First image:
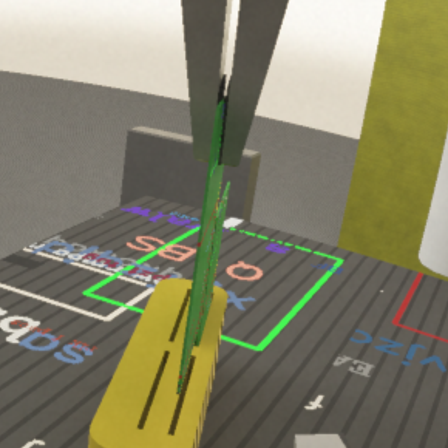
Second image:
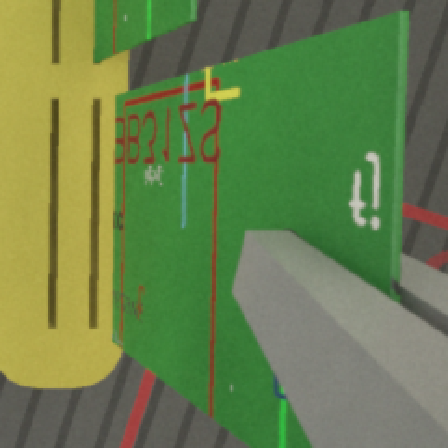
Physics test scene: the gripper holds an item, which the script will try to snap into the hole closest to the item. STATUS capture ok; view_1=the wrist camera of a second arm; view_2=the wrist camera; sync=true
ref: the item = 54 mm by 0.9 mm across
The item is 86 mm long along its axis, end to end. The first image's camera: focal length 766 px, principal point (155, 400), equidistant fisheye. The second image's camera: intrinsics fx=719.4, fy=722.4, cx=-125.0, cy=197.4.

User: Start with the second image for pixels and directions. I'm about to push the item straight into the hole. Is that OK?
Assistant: Yes. It's lined up and straight, so slide it straight in.
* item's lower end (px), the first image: (189, 355)
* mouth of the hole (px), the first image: (183, 391)
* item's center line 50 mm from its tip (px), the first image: (210, 210)
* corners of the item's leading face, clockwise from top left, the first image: (197, 324), (200, 324), (179, 392), (176, 392)
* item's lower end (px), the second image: (115, 219)
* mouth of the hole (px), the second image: (94, 214)
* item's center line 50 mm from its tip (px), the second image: (224, 244)
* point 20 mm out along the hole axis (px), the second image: (123, 221)
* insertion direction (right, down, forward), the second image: [0.00, -0.05, 1.00]
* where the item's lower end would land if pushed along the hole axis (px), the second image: (95, 214)
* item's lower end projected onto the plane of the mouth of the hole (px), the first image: (183, 391)
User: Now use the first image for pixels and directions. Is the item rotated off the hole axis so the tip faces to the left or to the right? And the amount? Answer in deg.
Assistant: 0 deg
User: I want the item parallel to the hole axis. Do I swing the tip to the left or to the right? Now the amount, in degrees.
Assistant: 0 deg
